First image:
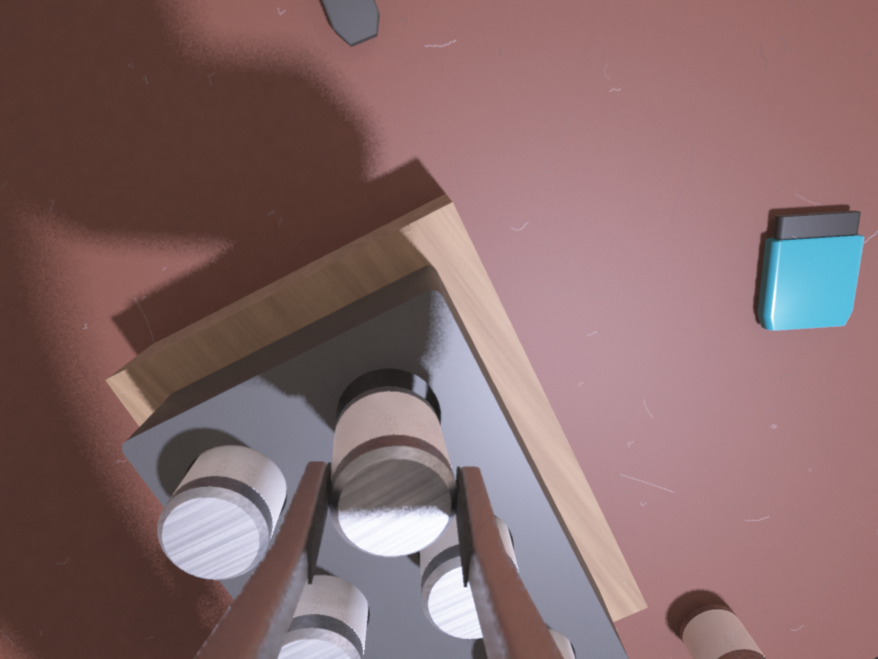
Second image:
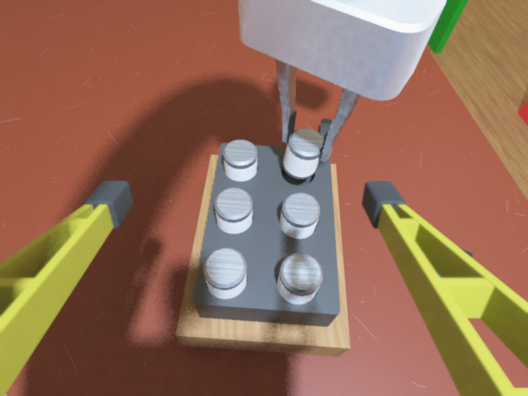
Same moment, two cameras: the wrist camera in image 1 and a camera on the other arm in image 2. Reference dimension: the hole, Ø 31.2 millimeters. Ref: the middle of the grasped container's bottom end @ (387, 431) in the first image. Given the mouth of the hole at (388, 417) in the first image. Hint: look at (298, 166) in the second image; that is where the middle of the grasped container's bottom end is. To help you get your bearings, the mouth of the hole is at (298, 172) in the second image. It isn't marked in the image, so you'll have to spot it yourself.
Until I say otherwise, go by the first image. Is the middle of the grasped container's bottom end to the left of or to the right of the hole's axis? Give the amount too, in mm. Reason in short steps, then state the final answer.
Leading end at (387, 431), hole at (388, 417)
Gap along the axis ≈ 7.9 mm
Pushed straight in, it lands at (388, 419)
Its miss has a component of 0.3 px left
Scale that way ≈ 3.39 px/mm
Offset = 0.3 / 3.39 = 0.1 mm
Answer: left, 0.1 mm

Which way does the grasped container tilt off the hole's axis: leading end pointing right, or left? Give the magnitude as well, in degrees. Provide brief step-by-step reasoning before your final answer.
Leading end at (387, 431)
30 mm back along its center line: (393, 492)
If it were straight, that would be at (382, 490)
The difference has a component of 11.0 px right
At about 4.26 px/mm, that's 11.0 / 4.26 = 2.6 mm
Its tail end leans asin(2.6 / 30) = 5° that way, so its leading end points left
Answer: left, 5 degrees

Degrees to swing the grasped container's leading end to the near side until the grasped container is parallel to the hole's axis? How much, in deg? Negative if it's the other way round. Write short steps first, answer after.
Leading end at (387, 431)
30 mm back along its center line: (393, 492)
If it were straight, that would be at (382, 490)
The difference has a component of 1.6 px to the far side
At about 3.73 px/mm, that's 1.6 / 3.73 = 0.4 mm
Its tail end leans asin(0.4 / 30) = 1° that way, so its leading end points to the near side
Answer: -1

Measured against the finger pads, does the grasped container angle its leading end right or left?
left

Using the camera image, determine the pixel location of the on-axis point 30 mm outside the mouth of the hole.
(384, 470)

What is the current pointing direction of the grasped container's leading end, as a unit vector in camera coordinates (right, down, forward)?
[-0.13, -0.32, 0.94]

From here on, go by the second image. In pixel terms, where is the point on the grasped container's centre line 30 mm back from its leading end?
(306, 145)

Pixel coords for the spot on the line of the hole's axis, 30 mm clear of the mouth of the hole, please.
(302, 149)

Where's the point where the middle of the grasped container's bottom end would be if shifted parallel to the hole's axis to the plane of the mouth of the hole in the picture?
(297, 172)

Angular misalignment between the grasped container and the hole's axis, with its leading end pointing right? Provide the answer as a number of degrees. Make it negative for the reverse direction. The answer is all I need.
-4

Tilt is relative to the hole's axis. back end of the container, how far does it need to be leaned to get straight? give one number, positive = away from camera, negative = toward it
+3°
